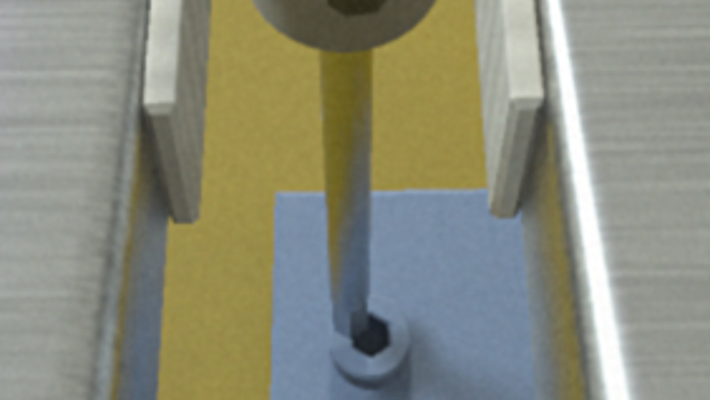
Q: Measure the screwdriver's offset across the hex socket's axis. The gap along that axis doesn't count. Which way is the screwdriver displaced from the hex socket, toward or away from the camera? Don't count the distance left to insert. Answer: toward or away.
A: away
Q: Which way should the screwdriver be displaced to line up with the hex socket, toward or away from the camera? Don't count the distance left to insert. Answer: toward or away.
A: toward
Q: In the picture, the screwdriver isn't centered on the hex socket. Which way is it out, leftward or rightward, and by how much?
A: Leftward, 2.5 mm
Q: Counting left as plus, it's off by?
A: 2.5 mm
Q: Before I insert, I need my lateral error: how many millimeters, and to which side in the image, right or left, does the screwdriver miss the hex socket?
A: 2.5 mm, left
